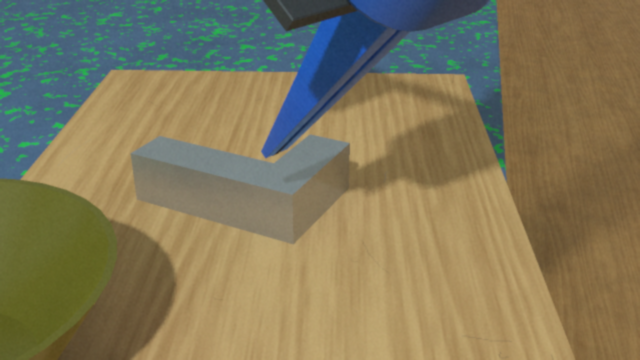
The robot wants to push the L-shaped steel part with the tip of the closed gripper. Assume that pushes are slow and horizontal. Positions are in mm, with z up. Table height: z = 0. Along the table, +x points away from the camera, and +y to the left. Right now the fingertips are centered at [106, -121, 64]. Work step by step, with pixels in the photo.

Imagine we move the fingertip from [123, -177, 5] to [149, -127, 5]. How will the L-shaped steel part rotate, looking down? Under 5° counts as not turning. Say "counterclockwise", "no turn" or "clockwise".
Center of mass: [249, 183]
Path: [382, 234] to [292, 210]
The line of the push goes through the center of mass.
That leaves almost no lever to turn it.
Answer: no turn
